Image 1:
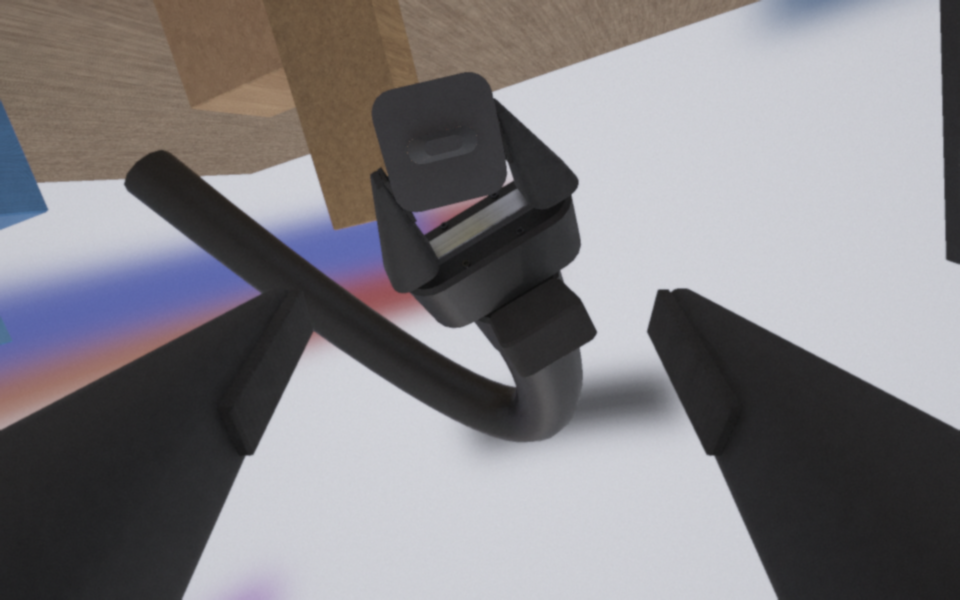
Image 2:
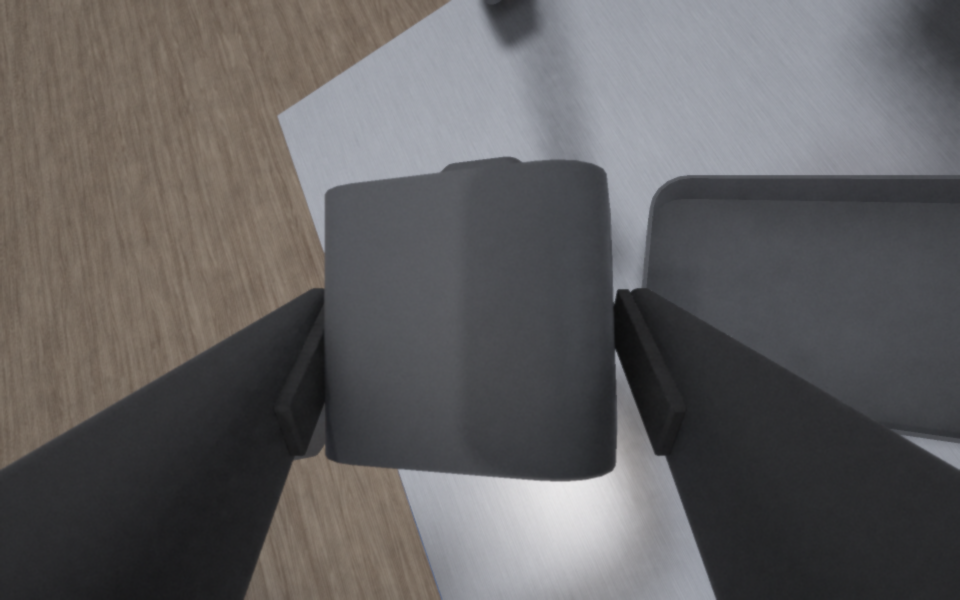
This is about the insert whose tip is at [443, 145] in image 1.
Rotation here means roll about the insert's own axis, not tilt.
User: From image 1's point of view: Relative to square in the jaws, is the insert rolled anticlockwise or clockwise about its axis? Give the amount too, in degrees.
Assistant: Clockwise, 17.2°

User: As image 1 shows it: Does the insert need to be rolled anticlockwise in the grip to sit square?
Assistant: Yes

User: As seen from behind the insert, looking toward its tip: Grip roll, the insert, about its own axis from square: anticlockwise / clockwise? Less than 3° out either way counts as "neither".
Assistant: Anticlockwise
